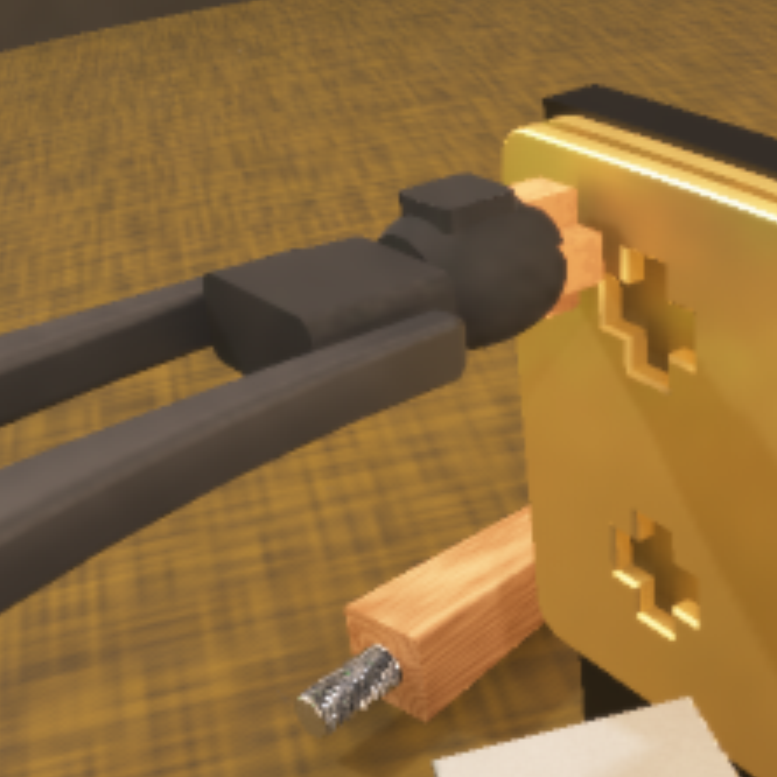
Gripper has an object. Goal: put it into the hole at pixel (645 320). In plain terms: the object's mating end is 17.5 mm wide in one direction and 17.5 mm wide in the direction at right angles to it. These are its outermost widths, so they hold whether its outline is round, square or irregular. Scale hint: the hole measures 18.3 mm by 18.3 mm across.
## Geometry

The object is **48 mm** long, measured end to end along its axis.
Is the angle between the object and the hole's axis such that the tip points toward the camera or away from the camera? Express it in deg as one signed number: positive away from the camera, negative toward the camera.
2
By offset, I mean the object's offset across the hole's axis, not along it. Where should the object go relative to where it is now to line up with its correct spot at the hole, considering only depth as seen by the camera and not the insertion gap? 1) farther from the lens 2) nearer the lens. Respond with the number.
2
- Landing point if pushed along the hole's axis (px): (578, 235)
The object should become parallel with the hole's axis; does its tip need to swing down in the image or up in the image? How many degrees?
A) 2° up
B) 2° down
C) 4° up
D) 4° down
A
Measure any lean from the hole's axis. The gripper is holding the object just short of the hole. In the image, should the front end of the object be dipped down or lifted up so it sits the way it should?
up
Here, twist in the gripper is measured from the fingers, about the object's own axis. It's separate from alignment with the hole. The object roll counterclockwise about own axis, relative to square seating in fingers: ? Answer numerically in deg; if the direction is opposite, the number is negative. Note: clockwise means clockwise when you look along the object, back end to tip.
0
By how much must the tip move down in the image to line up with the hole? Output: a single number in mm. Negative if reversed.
14.0
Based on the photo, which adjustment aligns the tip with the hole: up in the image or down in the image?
Down
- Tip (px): (562, 241)
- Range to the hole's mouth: 21.0 cm
